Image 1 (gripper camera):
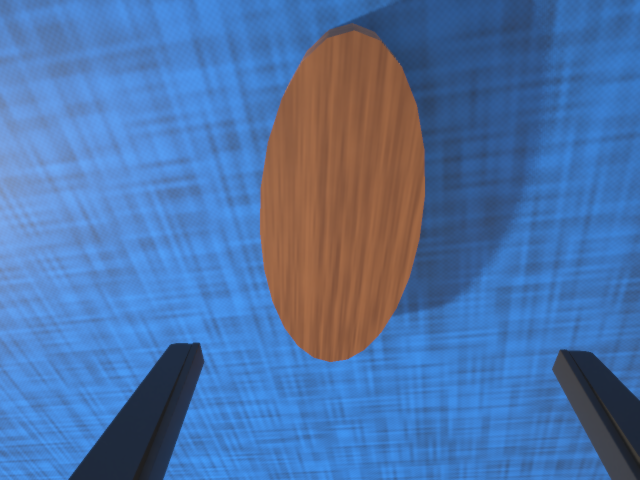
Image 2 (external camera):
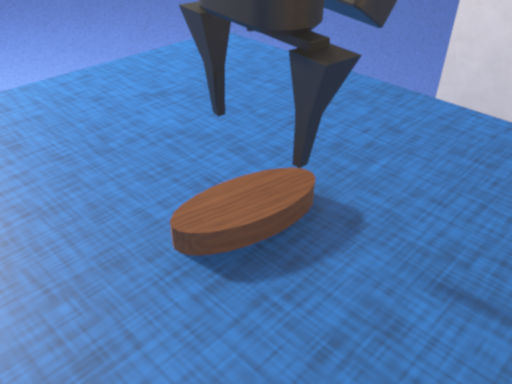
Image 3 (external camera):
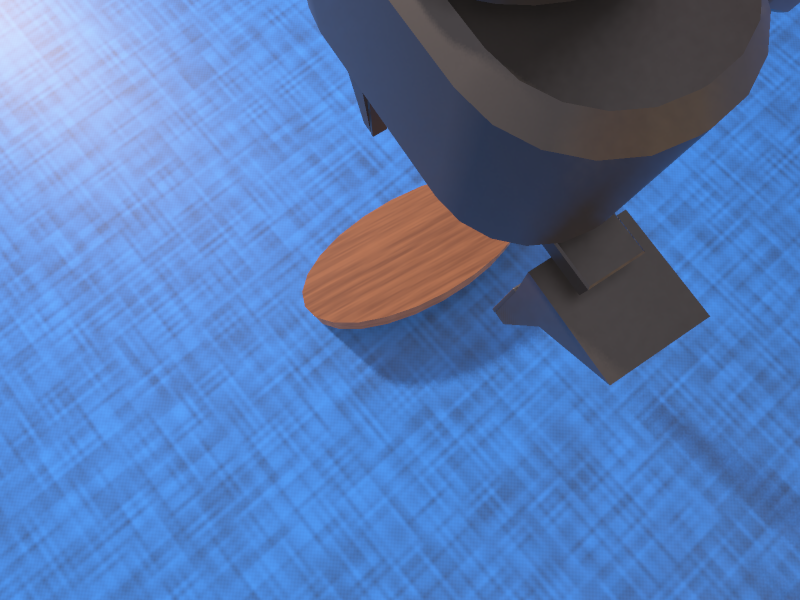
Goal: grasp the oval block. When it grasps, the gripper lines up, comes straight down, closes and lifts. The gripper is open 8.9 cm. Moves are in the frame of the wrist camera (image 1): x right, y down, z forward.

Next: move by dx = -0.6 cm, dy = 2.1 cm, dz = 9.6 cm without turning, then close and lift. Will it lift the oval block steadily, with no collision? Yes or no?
No

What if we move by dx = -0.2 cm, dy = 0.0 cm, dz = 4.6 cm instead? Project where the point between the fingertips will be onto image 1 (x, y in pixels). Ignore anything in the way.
[353, 320]

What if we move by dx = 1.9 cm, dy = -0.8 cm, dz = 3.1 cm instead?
[422, 304]

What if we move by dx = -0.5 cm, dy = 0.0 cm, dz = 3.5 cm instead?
[347, 326]
